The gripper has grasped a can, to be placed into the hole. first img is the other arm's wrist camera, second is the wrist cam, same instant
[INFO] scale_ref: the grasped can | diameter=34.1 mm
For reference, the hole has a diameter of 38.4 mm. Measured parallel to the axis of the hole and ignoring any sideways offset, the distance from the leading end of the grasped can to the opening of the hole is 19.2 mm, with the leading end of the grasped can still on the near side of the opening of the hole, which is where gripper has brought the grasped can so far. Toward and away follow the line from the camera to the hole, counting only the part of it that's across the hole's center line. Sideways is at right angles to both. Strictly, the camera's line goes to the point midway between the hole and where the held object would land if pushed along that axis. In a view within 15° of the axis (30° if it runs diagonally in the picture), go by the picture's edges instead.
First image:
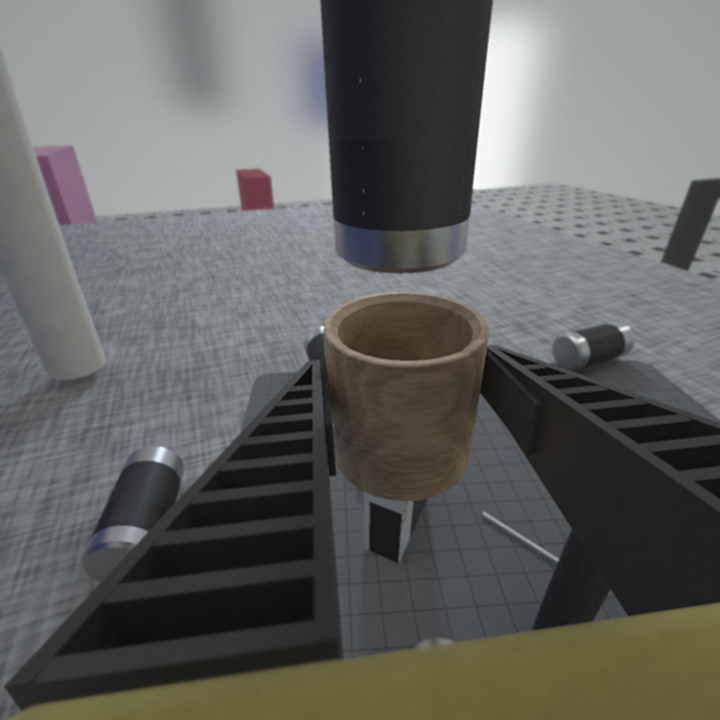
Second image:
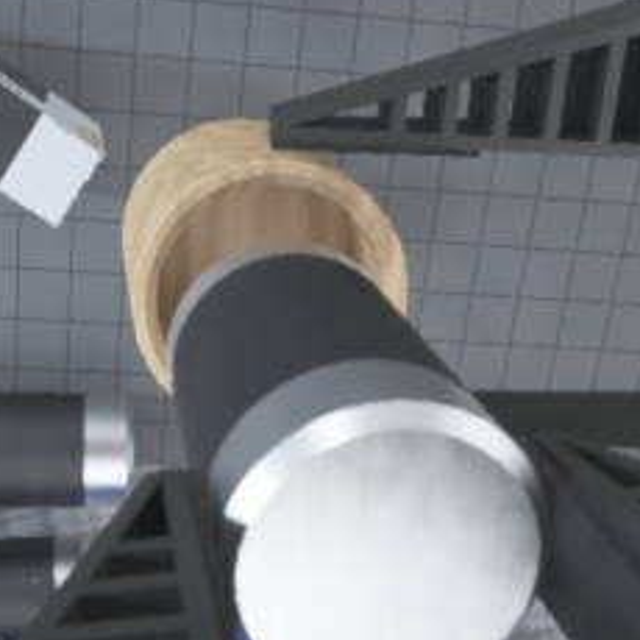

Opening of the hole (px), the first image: (404, 322)
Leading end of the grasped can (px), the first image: (399, 254)
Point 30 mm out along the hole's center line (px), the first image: (408, 213)
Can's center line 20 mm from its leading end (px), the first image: (401, 172)
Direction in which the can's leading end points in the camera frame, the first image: [0.03, 0.85, 0.52]
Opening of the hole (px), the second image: (273, 303)
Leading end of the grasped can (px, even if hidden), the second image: (278, 348)
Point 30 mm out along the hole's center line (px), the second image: (305, 362)
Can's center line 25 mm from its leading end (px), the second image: (308, 408)
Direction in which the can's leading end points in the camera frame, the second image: [-0.11, -0.41, 0.90]
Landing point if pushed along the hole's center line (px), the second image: (260, 311)
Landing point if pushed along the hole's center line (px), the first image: (398, 319)
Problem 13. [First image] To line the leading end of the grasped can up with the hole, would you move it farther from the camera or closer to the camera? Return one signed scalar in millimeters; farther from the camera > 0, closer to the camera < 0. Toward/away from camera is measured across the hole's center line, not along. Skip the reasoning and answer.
-1.6
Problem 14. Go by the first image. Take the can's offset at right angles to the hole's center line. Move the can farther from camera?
No
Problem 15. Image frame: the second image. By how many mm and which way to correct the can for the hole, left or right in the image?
2.4 mm right
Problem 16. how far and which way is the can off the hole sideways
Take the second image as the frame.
2.4 mm left
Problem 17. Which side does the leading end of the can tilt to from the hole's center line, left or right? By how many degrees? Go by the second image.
0 degrees
